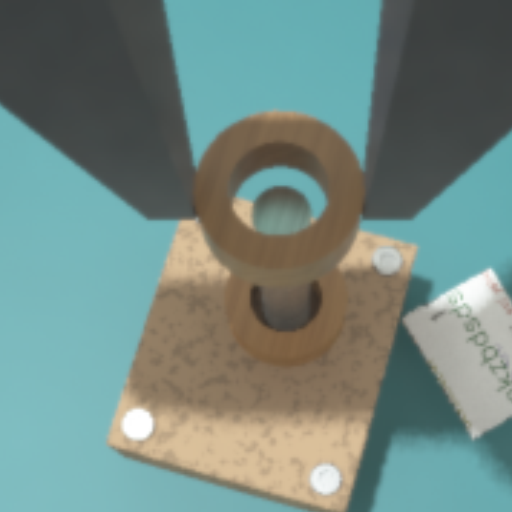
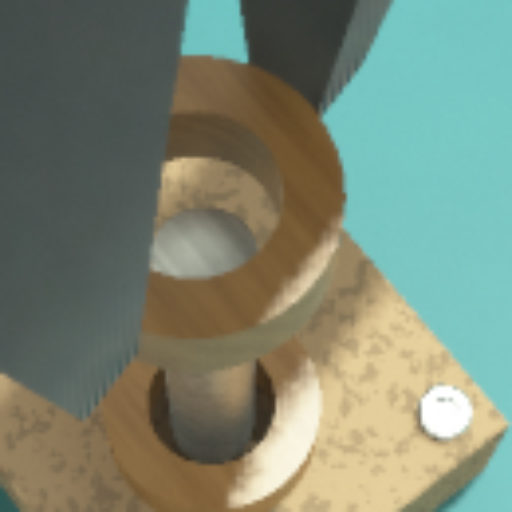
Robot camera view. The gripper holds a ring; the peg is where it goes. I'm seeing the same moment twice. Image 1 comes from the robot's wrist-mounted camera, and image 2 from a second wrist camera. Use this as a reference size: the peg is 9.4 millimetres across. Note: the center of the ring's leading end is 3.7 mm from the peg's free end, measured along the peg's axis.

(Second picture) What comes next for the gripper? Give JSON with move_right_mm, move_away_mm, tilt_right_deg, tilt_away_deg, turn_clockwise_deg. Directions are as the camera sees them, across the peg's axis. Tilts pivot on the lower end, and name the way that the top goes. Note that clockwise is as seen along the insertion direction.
{"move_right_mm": 0.6, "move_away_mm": -0.7, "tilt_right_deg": 0, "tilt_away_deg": 0, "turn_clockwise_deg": 0}
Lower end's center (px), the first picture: (280, 211)
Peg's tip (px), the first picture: (281, 213)
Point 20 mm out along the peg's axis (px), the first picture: (278, 163)
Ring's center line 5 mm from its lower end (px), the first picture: (279, 199)
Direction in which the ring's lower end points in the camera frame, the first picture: [0.00, 0.30, 0.95]
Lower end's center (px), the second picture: (196, 235)
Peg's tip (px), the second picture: (204, 256)
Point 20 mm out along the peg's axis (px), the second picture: (200, 168)
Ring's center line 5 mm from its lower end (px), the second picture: (194, 214)
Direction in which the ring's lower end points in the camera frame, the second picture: [0.00, 0.30, 0.95]
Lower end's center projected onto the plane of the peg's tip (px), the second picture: (197, 250)
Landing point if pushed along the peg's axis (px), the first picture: (280, 219)
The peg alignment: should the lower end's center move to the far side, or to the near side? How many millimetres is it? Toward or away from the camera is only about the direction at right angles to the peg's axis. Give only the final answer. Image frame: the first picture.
0.9 mm to the far side
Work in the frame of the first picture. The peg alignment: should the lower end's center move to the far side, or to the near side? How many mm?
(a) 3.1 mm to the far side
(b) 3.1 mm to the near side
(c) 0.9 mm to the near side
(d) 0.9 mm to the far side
d
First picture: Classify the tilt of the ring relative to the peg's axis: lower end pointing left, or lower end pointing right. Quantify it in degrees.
0.1 degrees left
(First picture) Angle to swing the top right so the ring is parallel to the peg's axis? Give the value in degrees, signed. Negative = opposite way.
-0.1
